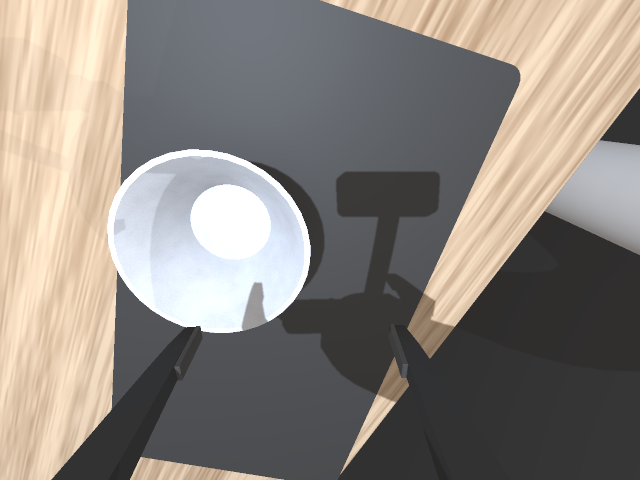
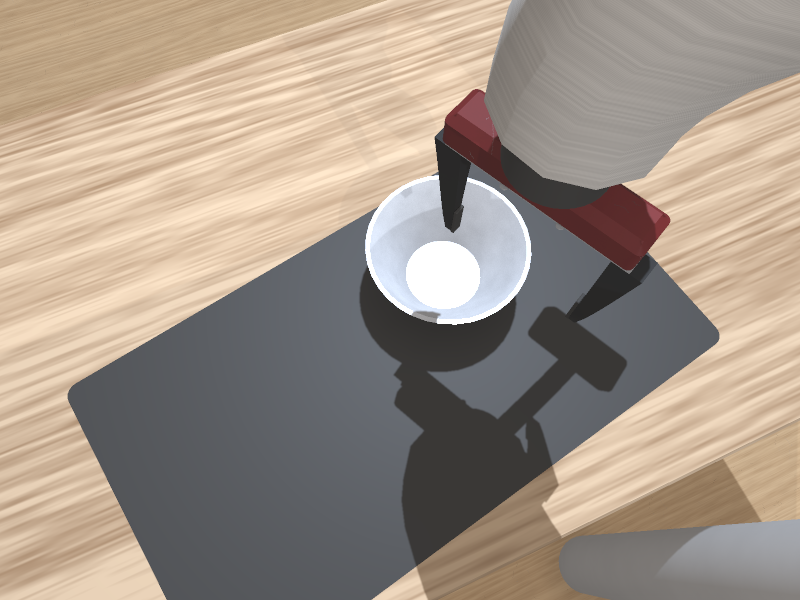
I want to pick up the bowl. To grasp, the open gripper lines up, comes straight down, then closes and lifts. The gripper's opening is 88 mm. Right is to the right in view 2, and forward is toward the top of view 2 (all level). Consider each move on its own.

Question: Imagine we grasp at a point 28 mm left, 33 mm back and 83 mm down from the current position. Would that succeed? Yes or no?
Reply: No

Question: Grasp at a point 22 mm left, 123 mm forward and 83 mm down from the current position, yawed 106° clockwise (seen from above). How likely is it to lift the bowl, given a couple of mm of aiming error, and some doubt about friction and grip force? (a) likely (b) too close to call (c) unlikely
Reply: c

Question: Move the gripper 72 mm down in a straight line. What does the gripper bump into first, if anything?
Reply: Nothing

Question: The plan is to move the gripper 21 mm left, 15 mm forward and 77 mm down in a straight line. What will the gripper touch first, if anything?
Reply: Nothing

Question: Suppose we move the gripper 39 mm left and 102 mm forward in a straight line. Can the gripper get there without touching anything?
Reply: Yes
